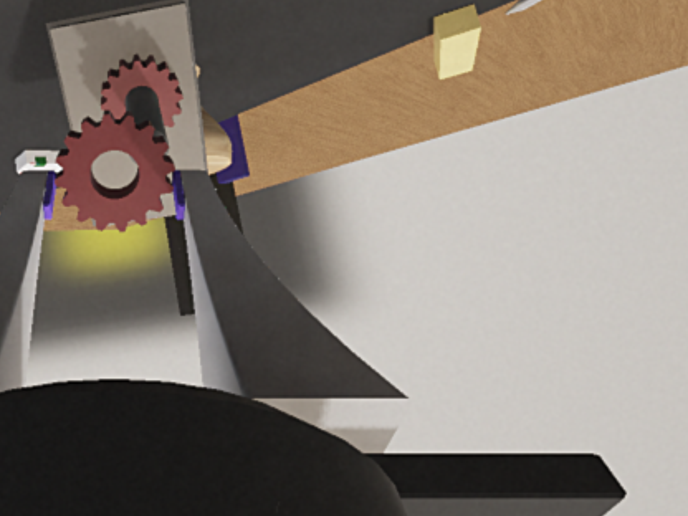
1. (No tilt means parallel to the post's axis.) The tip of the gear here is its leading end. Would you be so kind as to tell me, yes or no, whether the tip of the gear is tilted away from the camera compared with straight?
Yes
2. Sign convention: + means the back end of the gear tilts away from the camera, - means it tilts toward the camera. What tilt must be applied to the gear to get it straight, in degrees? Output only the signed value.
+12.0
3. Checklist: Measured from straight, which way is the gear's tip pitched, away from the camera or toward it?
The tip is pitched 12.0° away from the camera.
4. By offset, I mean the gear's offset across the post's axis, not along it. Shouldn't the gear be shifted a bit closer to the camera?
No
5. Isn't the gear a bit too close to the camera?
Yes
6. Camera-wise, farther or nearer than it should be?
Nearer
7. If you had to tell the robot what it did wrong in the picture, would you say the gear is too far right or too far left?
I'd say it's too far left.
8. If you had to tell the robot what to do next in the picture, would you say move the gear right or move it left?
I'd say move it right.
